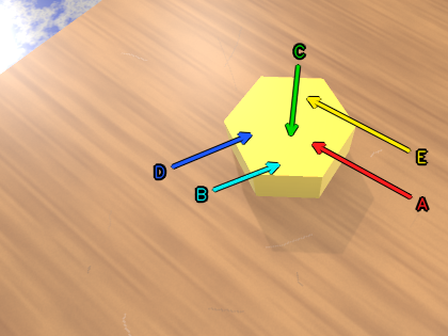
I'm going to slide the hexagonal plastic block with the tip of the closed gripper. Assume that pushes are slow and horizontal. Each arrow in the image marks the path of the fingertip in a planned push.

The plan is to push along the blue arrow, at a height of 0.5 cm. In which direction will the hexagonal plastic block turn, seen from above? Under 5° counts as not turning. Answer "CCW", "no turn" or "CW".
CW
